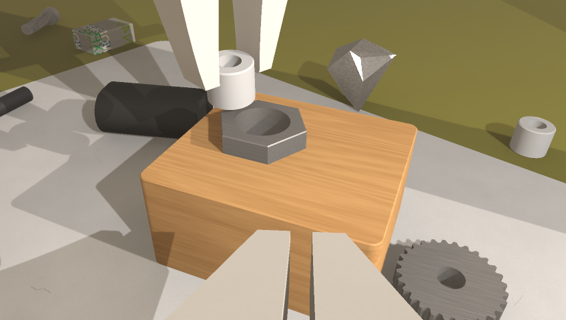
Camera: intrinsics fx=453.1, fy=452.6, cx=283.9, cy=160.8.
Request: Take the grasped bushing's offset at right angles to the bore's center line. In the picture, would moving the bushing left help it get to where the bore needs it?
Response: No
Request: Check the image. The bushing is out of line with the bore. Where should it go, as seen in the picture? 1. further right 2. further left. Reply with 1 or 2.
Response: 1
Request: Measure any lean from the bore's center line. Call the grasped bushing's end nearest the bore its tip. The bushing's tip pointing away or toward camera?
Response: away
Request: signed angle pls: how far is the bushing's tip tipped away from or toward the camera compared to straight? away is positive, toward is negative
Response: +7°
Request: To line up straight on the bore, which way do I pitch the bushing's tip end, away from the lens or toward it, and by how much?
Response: Toward the lens, 7°
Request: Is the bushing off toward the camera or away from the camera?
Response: away from the camera
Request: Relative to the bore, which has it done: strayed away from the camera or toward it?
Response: away
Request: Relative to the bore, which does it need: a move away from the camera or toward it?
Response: toward
